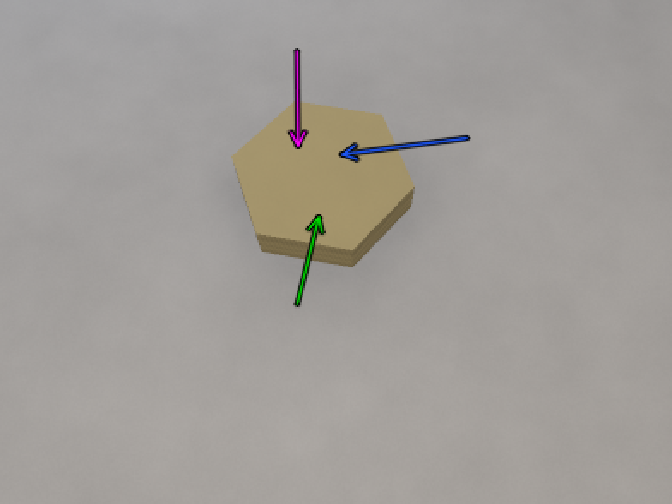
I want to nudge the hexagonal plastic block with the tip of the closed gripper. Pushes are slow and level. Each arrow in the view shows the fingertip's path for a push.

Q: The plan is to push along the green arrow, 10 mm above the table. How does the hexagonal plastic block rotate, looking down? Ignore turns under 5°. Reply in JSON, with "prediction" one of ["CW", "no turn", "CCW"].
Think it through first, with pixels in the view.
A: The push goes from (297, 304) to (318, 217).
In the view, it goes mostly up.
The center of mass is at (322, 181).
The push's line passes through the center of mass.
Pushing up, through the center of mass, slides it with almost no turn.
Answer: {"prediction": "no turn"}
